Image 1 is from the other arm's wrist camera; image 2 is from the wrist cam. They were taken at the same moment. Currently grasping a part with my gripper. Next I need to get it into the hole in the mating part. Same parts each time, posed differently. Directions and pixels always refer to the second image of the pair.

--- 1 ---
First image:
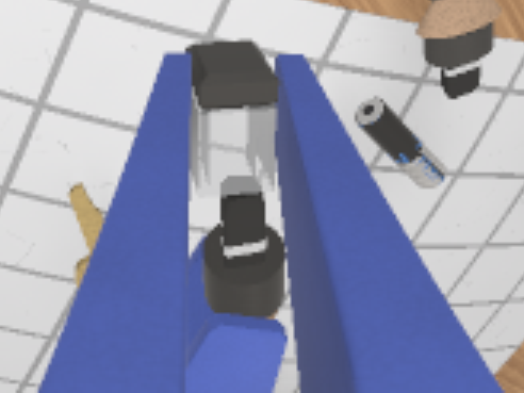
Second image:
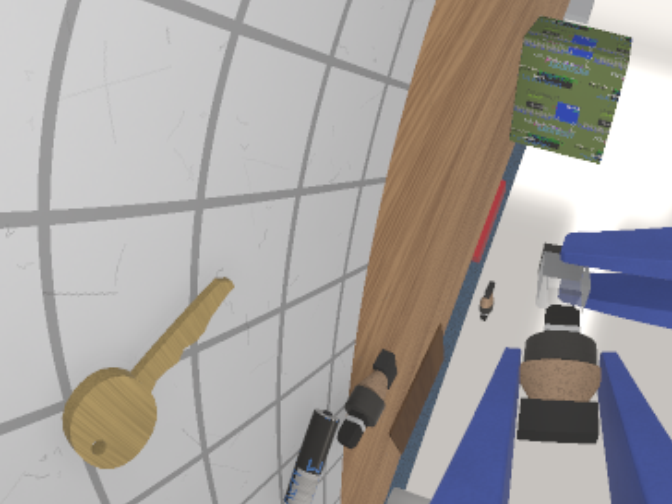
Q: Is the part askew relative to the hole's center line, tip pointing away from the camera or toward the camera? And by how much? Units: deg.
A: Toward, 2.3°

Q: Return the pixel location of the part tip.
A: (562, 310)

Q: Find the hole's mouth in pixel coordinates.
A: (563, 297)

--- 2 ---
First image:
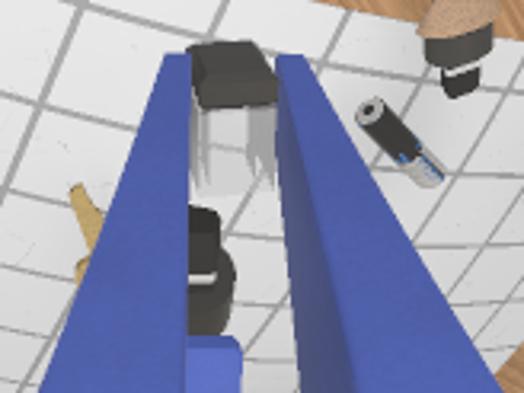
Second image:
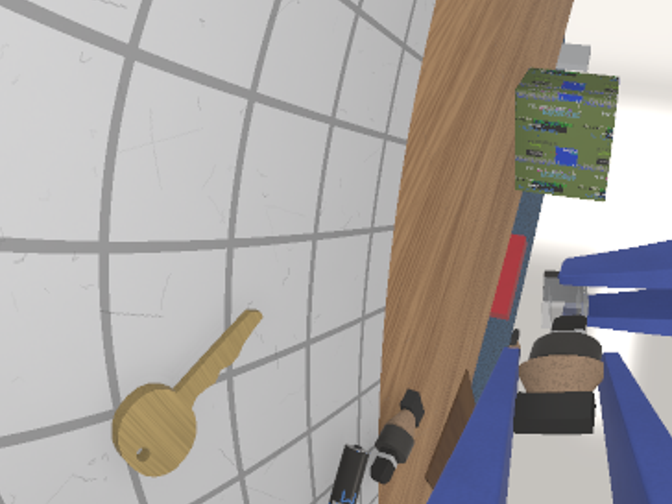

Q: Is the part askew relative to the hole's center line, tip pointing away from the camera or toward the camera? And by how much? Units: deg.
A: Away, 2.7°

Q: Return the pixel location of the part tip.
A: (572, 321)

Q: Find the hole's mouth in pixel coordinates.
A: (564, 316)
